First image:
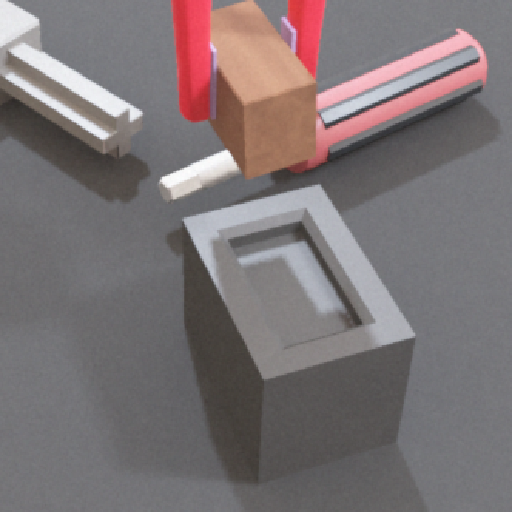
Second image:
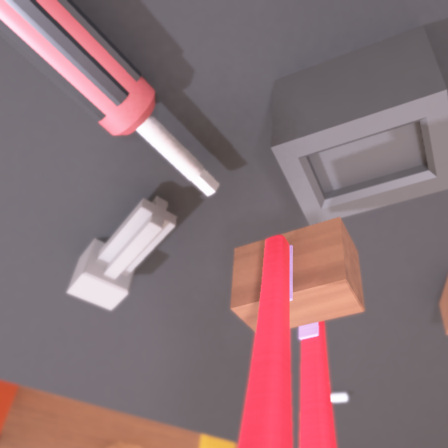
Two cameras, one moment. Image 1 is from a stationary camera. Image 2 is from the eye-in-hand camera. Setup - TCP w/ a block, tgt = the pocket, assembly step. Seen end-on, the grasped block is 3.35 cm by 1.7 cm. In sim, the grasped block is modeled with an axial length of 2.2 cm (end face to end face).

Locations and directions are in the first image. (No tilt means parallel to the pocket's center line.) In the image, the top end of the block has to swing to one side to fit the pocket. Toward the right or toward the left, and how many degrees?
Toward the right, 3.1°

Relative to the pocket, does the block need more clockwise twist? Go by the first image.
Yes.

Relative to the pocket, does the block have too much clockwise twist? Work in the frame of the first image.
No.

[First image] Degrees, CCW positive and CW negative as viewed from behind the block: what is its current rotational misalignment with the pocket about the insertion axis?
2.4°

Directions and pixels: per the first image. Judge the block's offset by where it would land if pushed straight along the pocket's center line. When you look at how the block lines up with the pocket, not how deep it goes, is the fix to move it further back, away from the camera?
No

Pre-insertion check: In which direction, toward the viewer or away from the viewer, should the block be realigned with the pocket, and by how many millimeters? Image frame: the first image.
Toward the viewer, 22.5 mm

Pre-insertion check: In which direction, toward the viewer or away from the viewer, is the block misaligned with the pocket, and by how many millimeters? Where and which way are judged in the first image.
Away from the viewer, 22.5 mm

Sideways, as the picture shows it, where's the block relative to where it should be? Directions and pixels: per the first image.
Too far left

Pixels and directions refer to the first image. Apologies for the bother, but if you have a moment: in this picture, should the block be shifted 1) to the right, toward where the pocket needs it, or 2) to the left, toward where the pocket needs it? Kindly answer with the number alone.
1

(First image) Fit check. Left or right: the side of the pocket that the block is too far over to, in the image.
Left
